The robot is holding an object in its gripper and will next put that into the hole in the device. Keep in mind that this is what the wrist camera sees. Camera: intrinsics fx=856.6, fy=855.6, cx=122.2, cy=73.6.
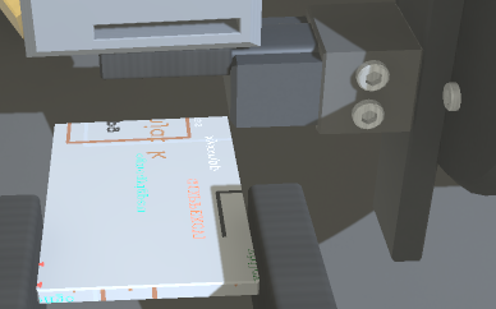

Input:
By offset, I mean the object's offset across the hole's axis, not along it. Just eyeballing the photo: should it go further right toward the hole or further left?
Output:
It should go further right.

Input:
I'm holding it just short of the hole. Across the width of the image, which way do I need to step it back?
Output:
To the right.
